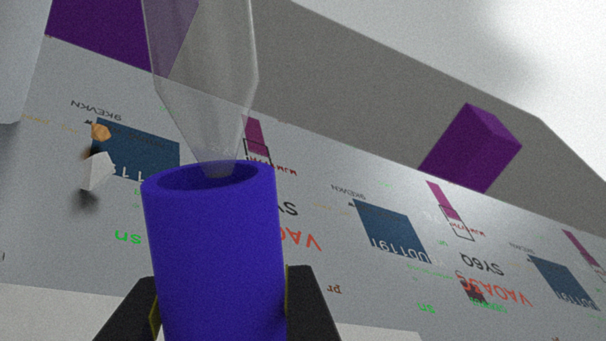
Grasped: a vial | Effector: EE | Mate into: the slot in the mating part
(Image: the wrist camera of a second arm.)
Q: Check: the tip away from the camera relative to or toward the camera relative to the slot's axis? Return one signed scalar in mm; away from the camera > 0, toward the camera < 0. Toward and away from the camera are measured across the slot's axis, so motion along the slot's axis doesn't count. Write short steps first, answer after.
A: Tip at (219, 174), slot at (208, 175)
Gap along the axis ≈ 0.7 mm
Pushed straight in, it lands at (219, 177)
Its miss has a component of 3.7 px toward the camera
Scale that way ≈ 1.06 px/mm
Offset = 3.7 / 1.06 = 3.5 mm
Answer: -3.5
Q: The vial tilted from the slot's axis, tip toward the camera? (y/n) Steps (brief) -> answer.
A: If it were straight, the vial would be seen about 76° from end-on
It's seen about 78° from end-on
Its tail end leans 78 - 76 = 2° away from the camera, so its tip points toward the camera
Answer: yes
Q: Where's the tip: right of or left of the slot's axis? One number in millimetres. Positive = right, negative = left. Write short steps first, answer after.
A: Tip at (219, 174), slot at (208, 175)
Gap along the axis ≈ 0.7 mm
Pushed straight in, it lands at (219, 177)
Its miss has a component of 11.0 px right
Scale that way ≈ 4.34 px/mm
Offset = 11.0 / 4.34 = 2.5 mm
Answer: 2.5
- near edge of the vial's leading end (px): (219, 177)
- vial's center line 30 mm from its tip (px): (202, 41)
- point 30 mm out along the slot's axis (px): (191, 45)
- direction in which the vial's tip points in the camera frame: [0.09, 0.97, 0.21]
